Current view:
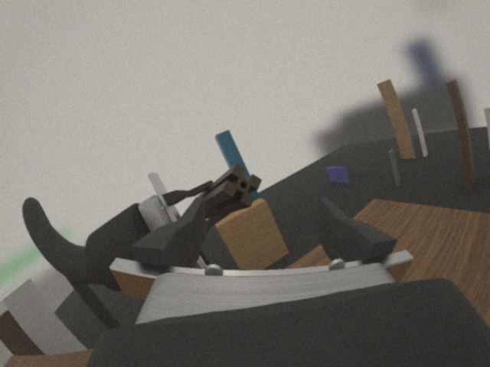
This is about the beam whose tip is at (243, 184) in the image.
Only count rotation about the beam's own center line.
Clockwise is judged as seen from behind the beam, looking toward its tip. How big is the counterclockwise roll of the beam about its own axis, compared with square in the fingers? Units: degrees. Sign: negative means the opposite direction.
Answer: -31.5
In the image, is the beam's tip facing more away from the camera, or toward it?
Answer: toward
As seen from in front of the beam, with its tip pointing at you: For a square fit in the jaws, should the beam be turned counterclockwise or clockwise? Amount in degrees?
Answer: clockwise, 31.5°
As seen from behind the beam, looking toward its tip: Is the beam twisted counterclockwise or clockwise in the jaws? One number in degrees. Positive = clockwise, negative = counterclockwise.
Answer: 31.5
